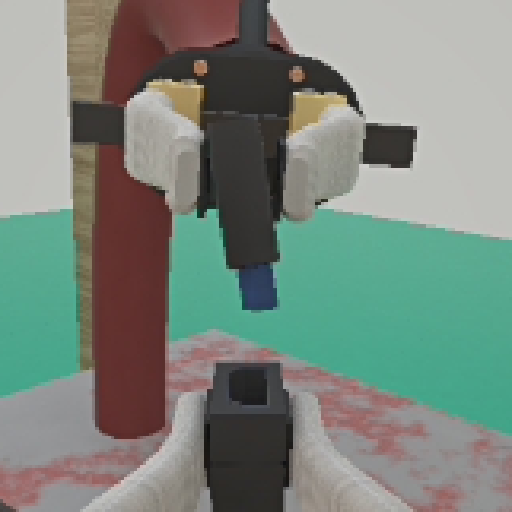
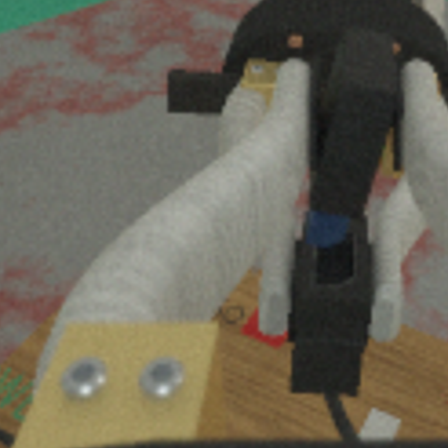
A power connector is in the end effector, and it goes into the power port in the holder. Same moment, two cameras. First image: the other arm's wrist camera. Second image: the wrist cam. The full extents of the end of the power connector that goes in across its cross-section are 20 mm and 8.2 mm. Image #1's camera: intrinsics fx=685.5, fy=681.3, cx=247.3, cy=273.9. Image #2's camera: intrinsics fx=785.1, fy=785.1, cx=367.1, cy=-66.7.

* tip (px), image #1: (260, 300)
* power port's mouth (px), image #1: (247, 385)
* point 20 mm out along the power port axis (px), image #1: (247, 304)
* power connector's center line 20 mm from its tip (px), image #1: (247, 217)
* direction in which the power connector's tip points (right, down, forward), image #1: [0.15, 0.97, 0.20]
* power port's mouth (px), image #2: (334, 253)
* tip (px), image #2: (326, 213)
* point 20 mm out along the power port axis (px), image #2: (340, 185)
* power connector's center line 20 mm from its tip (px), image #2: (346, 143)
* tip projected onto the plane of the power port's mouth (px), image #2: (321, 278)
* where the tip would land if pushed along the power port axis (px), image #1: (259, 371)
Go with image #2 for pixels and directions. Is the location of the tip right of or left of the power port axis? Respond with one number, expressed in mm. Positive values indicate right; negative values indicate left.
-2.7
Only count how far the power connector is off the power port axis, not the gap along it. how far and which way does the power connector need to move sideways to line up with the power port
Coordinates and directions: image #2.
2.7 mm right
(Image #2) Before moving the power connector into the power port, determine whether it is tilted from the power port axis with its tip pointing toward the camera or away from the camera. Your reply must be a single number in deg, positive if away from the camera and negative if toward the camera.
+3
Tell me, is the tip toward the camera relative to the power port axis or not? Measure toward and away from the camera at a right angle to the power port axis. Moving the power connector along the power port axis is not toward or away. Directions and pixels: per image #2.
yes
